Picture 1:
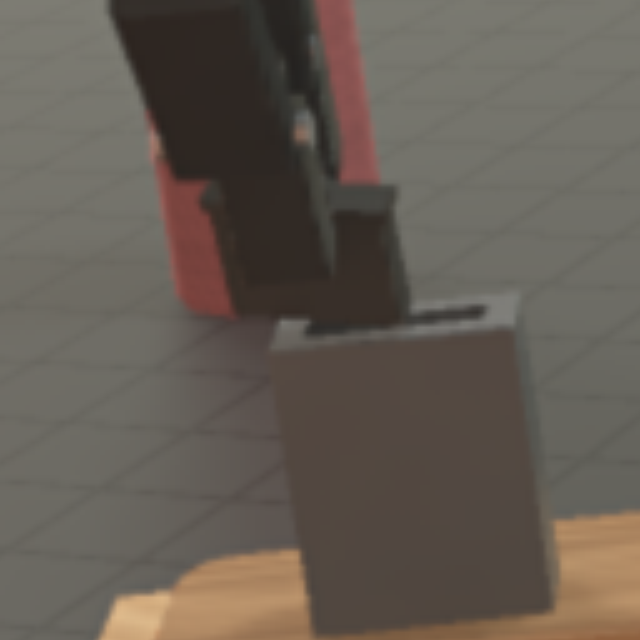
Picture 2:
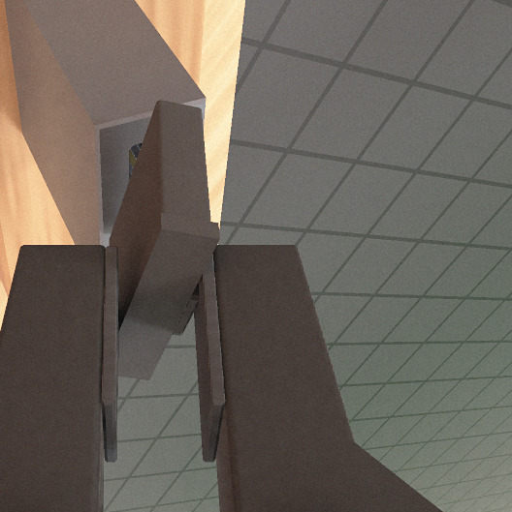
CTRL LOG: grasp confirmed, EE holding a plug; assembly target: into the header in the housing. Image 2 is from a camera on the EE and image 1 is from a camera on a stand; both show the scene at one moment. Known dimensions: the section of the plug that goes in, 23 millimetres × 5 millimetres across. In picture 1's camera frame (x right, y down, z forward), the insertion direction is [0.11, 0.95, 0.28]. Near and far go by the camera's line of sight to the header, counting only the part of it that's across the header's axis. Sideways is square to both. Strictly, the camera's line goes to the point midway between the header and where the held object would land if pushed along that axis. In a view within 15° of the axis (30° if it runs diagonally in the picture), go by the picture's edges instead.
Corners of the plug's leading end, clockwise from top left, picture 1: [244, 292], [414, 303], [402, 329], [232, 317]

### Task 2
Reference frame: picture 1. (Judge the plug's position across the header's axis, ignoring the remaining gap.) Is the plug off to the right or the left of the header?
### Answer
It's off to the left.

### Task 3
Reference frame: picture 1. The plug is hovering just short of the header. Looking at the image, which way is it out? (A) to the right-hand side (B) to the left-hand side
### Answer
B
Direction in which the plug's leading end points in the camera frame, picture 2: [0.00, -0.77, 0.64]
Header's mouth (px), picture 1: [394, 321]
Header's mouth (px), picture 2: [150, 212]
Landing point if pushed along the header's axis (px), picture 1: [326, 331]
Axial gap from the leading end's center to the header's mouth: 2.9 mm
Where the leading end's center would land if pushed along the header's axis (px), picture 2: [142, 163]

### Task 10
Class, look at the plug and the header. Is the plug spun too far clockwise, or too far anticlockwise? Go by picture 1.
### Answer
clockwise

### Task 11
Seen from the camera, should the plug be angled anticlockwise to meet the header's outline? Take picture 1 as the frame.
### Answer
Yes
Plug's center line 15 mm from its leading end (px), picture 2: [153, 278]
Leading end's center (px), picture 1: [323, 310]
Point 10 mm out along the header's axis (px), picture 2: [182, 268]

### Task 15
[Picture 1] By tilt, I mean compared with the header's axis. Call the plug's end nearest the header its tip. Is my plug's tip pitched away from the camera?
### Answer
Yes.

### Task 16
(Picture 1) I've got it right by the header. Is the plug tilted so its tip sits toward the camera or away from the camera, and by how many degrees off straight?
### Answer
Tip away from the camera, 21°
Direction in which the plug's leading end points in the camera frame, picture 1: [0.07, 0.78, 0.62]

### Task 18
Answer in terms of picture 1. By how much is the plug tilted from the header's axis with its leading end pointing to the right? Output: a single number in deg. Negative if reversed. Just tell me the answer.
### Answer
2
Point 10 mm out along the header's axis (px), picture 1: [383, 248]
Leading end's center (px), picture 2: [151, 178]

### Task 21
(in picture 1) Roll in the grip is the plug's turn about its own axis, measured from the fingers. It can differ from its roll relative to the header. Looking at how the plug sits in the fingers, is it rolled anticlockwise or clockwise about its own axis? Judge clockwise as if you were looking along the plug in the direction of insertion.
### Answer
Clockwise
